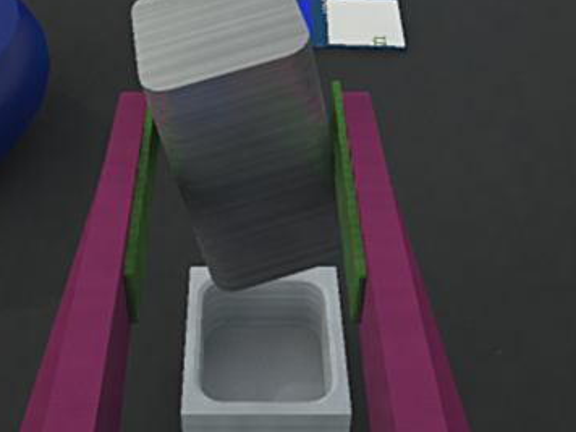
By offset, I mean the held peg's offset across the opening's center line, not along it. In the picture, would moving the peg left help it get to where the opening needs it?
Yes

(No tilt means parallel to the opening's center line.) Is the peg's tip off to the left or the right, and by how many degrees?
The right, 12°

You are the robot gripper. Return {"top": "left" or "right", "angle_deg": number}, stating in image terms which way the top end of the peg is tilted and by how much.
{"top": "left", "angle_deg": 12}

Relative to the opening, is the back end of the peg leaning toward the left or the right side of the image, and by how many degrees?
Toward the left side, 12 degrees

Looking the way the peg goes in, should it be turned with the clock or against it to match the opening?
With it

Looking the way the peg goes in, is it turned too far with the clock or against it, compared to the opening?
Against it

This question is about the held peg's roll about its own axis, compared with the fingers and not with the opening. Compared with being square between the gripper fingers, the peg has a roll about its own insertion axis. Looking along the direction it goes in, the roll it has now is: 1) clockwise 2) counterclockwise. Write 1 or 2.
2

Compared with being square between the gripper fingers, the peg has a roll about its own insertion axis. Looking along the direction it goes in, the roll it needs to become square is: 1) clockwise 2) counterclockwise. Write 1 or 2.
1

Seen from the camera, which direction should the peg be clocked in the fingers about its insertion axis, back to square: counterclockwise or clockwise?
clockwise

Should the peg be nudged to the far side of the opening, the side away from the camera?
No

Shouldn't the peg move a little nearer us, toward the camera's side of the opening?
Yes
